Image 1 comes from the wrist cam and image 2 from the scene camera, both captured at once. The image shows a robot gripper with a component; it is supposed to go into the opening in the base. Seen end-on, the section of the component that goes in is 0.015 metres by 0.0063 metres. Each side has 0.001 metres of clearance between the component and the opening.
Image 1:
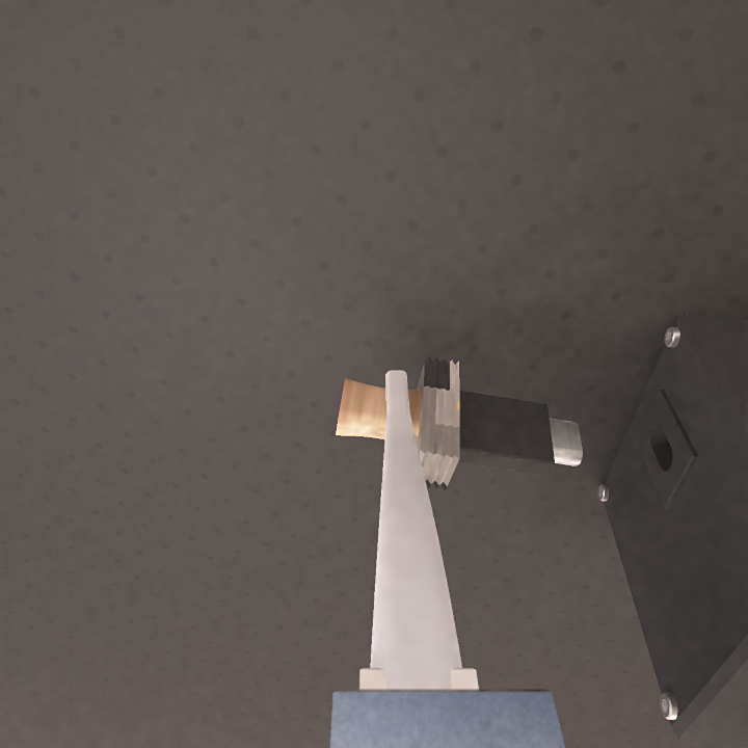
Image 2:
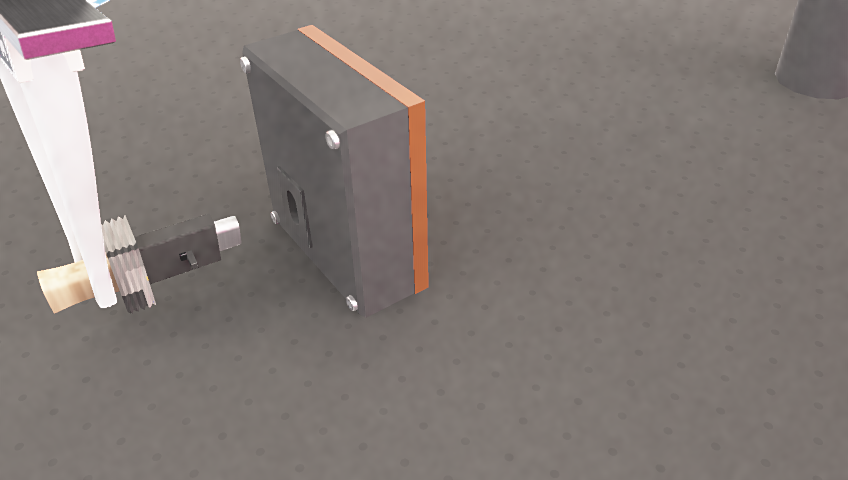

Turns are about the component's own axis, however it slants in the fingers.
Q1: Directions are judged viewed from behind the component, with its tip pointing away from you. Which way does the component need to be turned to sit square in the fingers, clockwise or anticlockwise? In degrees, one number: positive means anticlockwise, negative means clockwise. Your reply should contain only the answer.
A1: 13
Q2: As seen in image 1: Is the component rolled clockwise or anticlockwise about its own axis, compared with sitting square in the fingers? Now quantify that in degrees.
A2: clockwise, 13°
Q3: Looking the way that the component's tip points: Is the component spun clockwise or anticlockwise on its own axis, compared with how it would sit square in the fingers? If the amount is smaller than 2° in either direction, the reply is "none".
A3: clockwise
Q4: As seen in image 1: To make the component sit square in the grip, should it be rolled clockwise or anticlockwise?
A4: anticlockwise
